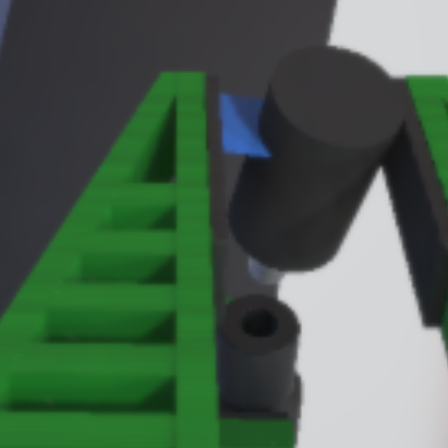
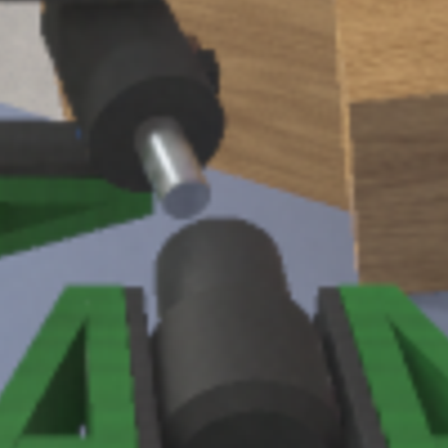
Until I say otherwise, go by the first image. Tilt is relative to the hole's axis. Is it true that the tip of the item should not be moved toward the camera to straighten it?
No
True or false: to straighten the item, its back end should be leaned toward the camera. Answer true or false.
false
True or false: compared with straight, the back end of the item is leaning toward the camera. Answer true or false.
true
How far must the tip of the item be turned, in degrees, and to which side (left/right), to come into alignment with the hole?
10 degrees, right
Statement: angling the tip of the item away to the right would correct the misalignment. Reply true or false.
true
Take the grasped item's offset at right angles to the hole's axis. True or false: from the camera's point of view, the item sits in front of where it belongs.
True
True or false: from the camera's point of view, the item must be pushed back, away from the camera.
True
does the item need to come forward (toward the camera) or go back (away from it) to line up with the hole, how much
back, 2 mm
